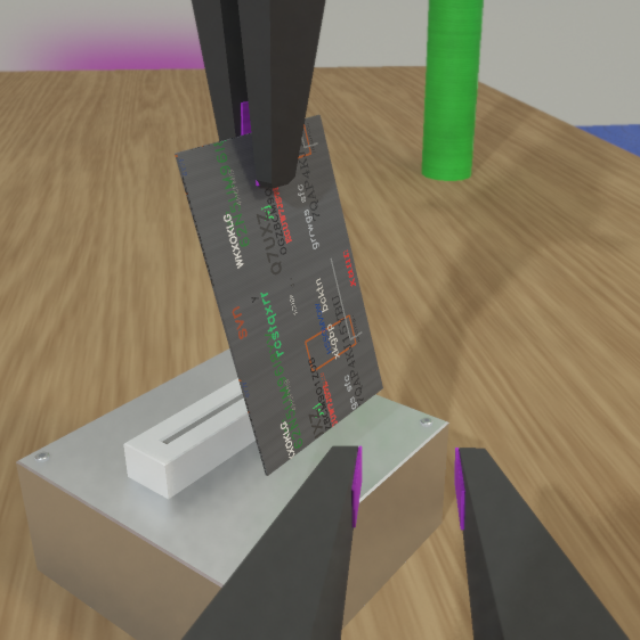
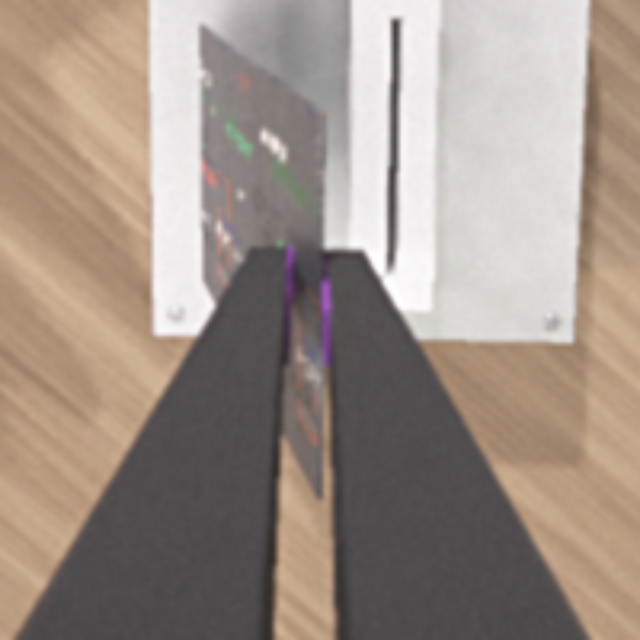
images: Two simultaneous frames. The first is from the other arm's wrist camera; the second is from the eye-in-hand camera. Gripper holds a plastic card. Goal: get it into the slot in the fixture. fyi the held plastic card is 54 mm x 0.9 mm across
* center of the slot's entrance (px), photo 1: (231, 400)
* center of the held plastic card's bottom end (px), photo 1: (329, 428)
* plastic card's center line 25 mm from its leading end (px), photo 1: (309, 348)
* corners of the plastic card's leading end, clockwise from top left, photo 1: (269, 473), (378, 390), (381, 390), (271, 473)
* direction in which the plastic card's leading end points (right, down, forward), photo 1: [0.21, 0.94, 0.27]
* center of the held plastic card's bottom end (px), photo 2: (202, 153)
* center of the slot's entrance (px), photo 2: (394, 150)
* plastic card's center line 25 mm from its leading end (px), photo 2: (227, 187)
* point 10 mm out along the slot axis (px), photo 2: (397, 163)
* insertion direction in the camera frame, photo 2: [0.05, -0.16, 0.99]
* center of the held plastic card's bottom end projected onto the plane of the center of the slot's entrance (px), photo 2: (204, 146)
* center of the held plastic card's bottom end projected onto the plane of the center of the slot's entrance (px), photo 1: (329, 444)
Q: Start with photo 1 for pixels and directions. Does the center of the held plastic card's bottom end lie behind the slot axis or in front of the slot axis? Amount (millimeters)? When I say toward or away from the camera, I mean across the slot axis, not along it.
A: in front, 26.9 mm
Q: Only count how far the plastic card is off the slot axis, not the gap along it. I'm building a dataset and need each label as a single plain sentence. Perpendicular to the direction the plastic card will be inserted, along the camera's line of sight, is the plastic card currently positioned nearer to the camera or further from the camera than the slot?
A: It is positioned nearer to the camera.
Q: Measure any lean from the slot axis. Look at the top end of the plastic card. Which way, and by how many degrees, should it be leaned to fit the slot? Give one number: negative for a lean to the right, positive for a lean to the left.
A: -12°
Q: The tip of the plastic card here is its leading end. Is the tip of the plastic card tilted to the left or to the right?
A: The tip is tilted to the right.
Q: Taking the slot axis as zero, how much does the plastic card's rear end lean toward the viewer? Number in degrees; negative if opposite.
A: -10
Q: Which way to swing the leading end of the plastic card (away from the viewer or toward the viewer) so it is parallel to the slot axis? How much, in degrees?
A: away, 10°
